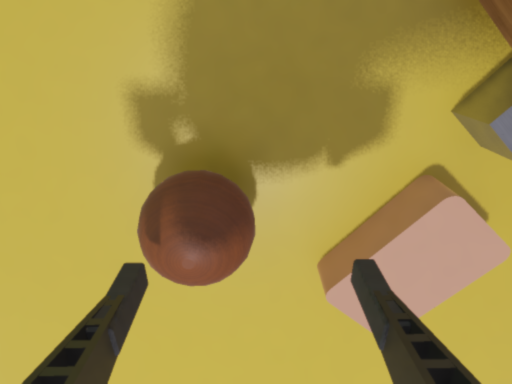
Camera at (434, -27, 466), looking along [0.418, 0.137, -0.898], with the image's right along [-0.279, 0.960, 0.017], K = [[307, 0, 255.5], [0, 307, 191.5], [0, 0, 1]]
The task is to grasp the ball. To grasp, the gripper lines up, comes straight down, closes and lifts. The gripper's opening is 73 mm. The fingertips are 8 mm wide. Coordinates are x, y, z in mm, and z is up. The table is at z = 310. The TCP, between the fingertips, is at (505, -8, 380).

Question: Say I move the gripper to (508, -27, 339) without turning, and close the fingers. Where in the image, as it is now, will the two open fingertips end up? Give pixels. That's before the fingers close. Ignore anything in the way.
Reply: (130, 211) and (286, 209)

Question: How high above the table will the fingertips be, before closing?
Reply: 29 mm

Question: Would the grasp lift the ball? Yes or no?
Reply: Yes
